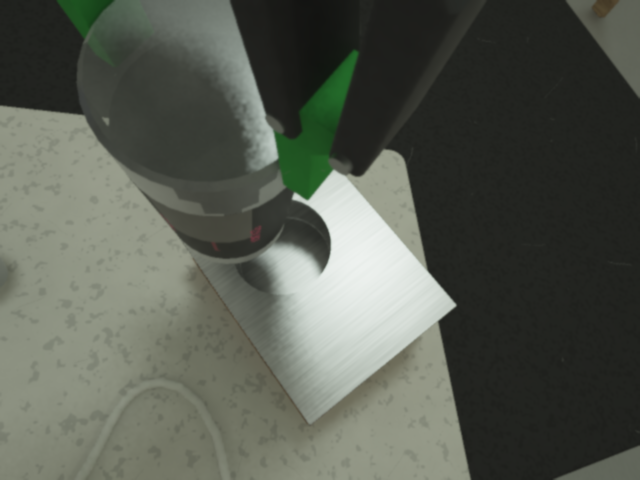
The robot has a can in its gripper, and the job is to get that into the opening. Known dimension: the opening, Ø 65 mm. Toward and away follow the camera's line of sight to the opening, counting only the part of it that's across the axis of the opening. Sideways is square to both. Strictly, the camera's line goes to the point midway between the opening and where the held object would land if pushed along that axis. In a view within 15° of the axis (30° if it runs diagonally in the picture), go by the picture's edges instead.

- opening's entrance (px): (281, 244)
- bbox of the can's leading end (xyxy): [175, 159, 282, 260]
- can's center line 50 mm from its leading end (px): (224, 179)
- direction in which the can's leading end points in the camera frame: [-0.15, 0.19, 0.97]
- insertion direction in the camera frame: [0.00, 0.31, 0.95]
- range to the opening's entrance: 27.8 cm
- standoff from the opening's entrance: 39.1 mm
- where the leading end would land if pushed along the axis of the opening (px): (242, 231)
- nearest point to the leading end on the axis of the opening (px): (275, 223)
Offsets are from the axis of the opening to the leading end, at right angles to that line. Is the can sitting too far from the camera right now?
Yes
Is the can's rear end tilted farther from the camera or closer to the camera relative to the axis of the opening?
closer
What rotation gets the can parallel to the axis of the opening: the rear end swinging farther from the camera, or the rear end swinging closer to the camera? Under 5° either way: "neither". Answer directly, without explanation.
farther
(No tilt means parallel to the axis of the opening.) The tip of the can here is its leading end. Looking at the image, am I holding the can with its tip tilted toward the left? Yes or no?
Yes
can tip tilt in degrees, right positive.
-5
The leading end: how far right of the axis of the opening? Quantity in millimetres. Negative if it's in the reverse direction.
-19.9
